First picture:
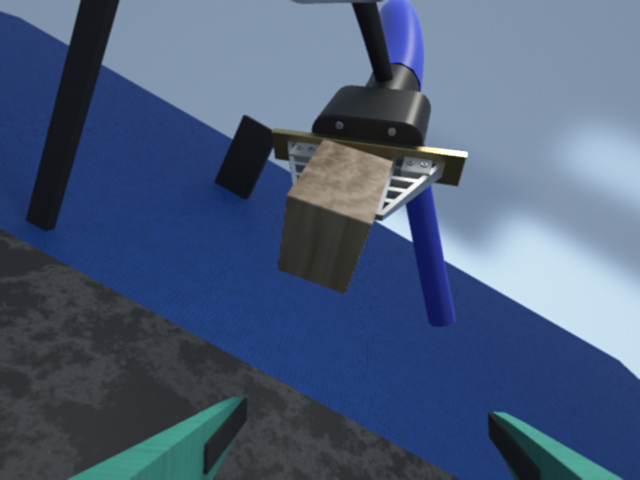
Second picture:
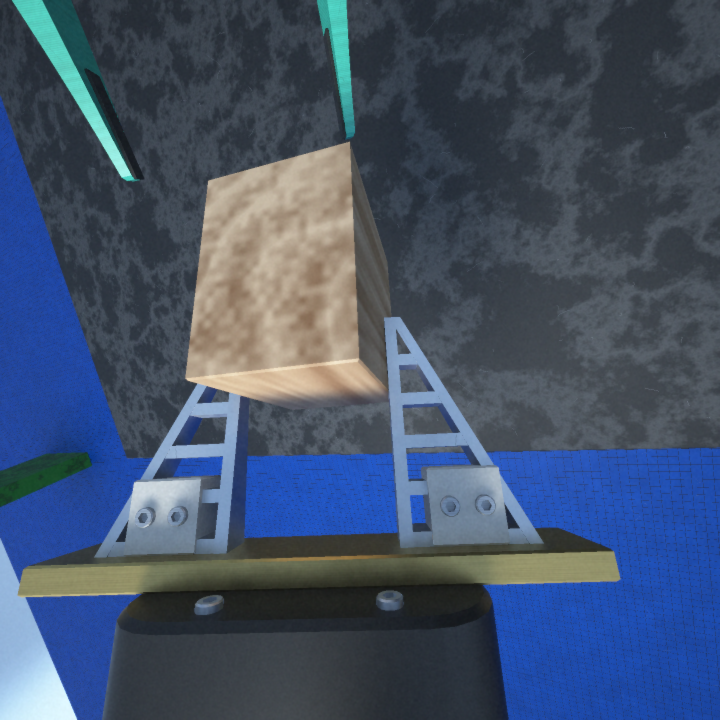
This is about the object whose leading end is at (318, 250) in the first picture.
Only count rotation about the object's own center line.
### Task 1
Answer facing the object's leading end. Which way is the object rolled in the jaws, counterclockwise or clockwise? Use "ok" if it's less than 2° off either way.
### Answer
Clockwise
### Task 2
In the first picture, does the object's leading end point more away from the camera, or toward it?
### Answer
Toward
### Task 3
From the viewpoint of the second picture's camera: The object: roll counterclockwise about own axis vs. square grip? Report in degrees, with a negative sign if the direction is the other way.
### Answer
11
